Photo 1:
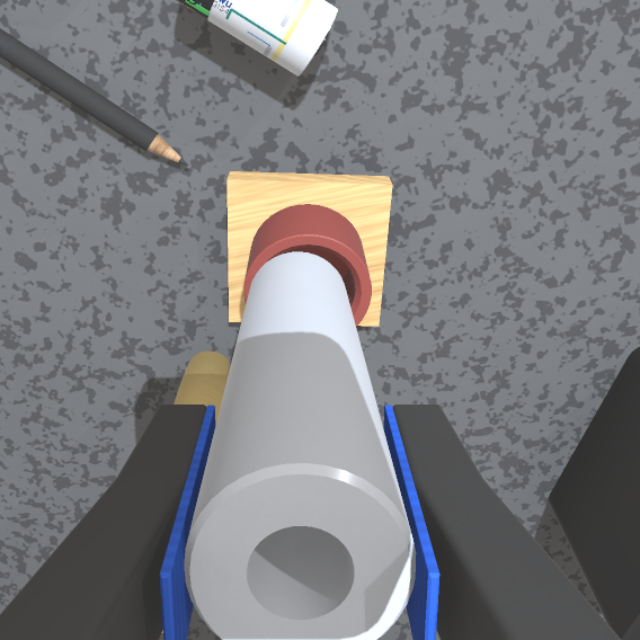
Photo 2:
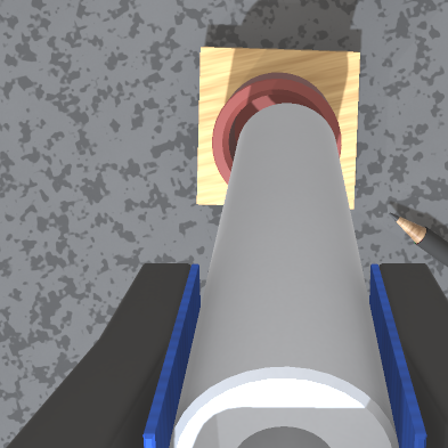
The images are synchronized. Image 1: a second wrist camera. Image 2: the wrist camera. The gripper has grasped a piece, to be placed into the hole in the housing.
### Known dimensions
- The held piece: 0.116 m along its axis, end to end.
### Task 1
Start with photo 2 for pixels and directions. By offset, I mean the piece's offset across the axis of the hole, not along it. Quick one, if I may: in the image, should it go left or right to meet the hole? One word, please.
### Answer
left
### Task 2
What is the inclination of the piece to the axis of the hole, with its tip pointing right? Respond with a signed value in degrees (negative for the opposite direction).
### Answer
0
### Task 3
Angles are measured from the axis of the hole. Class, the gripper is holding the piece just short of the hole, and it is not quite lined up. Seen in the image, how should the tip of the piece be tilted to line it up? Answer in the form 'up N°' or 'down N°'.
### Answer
down 11°
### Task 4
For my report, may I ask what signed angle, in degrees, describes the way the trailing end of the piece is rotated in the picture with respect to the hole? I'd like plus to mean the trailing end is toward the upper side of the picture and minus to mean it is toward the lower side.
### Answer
-11°
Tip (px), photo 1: (297, 299)
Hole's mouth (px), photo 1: (307, 293)
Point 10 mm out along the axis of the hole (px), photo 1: (308, 308)
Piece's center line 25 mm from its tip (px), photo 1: (298, 327)
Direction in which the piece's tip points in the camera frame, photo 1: [-0.01, -0.18, 0.98]
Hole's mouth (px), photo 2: (276, 143)
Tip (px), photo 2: (286, 150)
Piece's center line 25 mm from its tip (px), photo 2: (286, 183)
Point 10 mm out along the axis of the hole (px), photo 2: (276, 149)
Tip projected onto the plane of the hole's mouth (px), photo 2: (286, 146)
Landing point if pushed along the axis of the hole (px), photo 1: (297, 290)
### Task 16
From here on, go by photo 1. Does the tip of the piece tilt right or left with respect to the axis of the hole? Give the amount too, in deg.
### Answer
1 degree left
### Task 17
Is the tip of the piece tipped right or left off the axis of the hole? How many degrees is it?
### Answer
1 degree left
